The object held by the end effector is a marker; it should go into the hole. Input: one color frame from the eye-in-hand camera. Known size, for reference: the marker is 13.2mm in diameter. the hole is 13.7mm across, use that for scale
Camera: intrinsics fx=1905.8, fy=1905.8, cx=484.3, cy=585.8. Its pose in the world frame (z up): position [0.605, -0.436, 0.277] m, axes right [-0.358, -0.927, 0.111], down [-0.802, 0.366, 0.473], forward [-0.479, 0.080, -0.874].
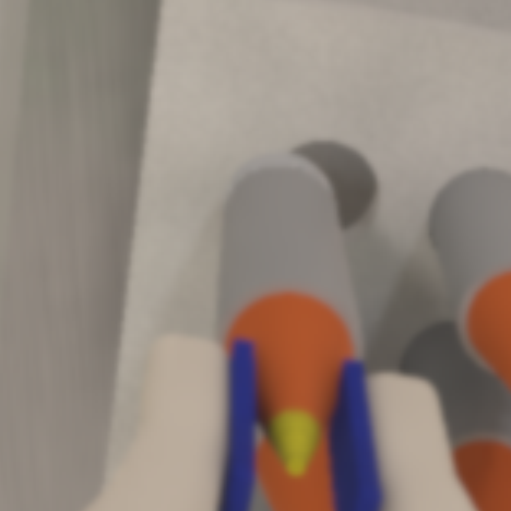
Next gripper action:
Swing the marker's back end 6° to the far side, pivoting on its leading end. Shift the marker 5.4 mm right and 0.6 mm to the far side. Then push it straight in.

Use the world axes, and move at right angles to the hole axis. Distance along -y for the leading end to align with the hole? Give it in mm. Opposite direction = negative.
5.0

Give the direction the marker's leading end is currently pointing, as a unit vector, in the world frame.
[-0.09, 0.04, -1.00]

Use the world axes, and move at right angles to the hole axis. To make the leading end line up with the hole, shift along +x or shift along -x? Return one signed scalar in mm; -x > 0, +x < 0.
2.3

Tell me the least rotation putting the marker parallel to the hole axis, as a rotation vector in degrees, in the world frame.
[-2, -5, 0]

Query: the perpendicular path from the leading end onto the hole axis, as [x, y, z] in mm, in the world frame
[-2.3, -5.0, 0.0]
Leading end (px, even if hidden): (279, 206)
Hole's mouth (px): (323, 196)
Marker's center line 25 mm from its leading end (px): (282, 252)
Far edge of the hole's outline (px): (328, 249)
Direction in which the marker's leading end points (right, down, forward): [-0.11, -0.38, 0.92]
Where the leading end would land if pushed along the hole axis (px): (278, 194)
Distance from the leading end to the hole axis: 5.5 mm
